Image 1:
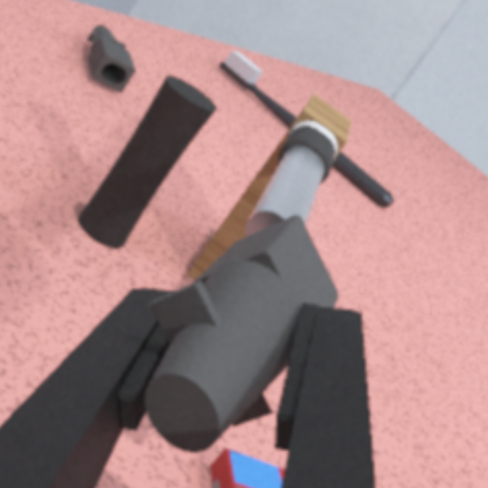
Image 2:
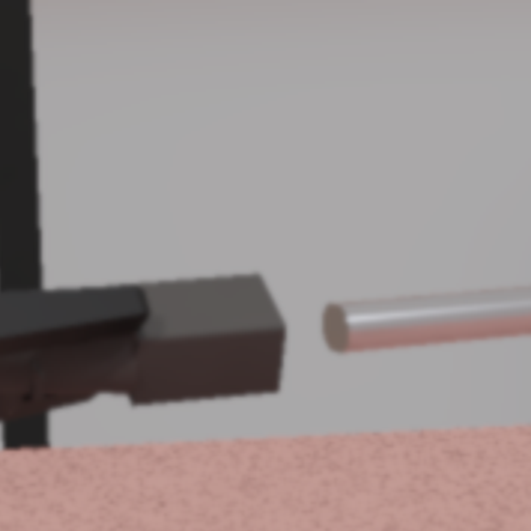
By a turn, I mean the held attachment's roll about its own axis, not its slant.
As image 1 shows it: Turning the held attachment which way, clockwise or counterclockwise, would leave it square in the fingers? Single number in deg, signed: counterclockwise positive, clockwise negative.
-31
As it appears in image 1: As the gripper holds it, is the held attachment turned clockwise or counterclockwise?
Counterclockwise
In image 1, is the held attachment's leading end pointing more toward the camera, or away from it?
Away
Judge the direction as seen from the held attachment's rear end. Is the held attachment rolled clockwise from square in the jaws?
No
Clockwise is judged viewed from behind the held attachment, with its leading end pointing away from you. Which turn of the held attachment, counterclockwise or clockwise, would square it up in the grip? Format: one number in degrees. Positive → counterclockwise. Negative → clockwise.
-31
